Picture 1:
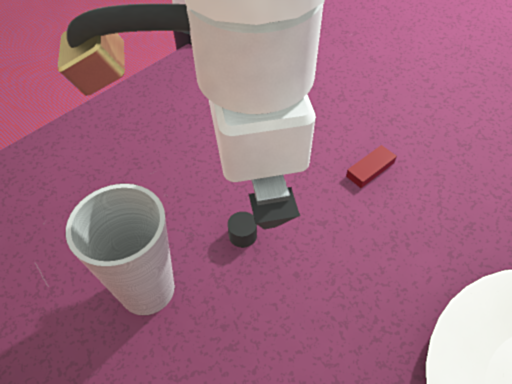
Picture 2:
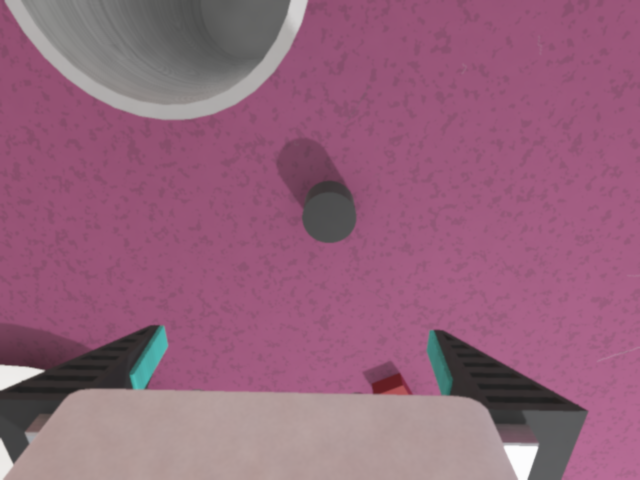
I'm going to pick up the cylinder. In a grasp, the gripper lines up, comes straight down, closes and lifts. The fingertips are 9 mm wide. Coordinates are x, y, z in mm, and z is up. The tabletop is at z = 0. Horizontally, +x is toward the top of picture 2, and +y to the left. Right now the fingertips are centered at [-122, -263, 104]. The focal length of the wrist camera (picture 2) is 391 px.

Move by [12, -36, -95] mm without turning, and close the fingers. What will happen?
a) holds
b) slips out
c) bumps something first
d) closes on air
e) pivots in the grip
a

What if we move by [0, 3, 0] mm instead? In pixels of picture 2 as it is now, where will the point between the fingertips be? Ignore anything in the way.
[288, 337]

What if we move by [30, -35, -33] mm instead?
[390, 221]

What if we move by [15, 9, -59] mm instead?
[285, 230]

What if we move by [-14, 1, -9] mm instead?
[297, 351]
